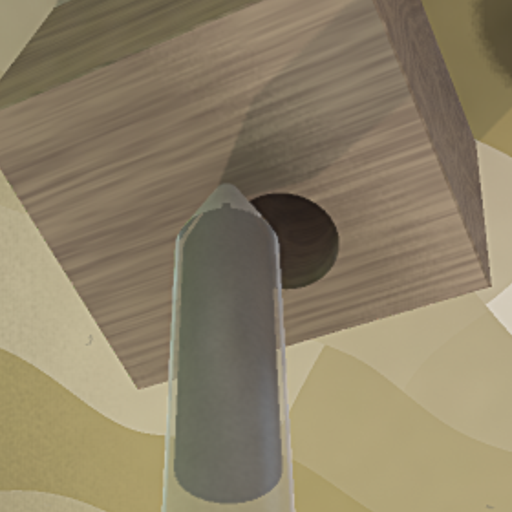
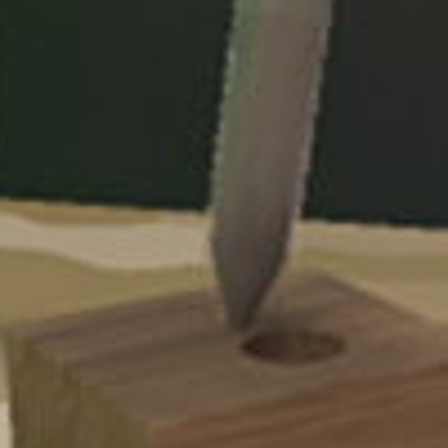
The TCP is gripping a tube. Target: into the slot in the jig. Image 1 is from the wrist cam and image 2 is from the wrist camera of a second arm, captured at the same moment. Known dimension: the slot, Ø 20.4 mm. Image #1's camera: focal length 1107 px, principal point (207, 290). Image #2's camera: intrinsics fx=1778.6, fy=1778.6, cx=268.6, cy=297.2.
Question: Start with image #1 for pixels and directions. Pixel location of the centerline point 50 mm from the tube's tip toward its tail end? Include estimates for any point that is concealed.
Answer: (227, 403)

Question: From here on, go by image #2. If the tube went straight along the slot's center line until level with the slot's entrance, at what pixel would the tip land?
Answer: (237, 332)

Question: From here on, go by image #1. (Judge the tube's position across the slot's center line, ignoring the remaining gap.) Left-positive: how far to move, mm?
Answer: -11.7 mm

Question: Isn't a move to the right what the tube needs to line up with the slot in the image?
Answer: Yes

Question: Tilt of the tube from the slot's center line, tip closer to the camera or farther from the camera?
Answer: closer

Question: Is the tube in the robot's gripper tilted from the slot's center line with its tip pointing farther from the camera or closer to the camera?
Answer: closer

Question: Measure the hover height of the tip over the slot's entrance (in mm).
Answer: 0.6 mm

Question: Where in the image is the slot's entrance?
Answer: (282, 242)

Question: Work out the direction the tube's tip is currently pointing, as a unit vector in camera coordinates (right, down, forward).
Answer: [0.01, -0.66, 0.75]

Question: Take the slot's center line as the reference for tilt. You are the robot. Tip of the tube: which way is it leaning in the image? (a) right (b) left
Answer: b

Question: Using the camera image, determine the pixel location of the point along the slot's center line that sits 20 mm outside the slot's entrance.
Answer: (271, 305)

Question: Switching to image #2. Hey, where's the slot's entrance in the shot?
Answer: (293, 346)

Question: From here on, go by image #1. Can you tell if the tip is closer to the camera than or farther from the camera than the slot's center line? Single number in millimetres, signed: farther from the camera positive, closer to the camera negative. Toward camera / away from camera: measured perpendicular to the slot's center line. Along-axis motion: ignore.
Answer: -7.7

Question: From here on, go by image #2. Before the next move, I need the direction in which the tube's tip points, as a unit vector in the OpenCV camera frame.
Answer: [-0.13, 0.90, 0.41]

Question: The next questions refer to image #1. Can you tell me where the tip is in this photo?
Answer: (226, 193)

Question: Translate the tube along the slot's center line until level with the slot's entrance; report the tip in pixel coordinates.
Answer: (227, 191)

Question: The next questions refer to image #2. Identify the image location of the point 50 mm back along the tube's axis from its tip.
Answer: (271, 87)

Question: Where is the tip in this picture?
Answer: (237, 329)

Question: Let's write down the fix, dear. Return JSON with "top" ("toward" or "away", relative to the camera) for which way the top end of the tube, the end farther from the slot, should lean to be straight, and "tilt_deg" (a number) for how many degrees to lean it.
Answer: {"top": "away", "tilt_deg": 7}

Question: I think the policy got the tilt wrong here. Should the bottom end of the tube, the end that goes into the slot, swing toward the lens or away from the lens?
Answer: toward

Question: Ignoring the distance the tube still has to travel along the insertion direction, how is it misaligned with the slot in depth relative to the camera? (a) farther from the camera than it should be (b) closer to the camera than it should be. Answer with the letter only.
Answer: a

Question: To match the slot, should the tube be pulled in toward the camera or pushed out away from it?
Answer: Pulled in
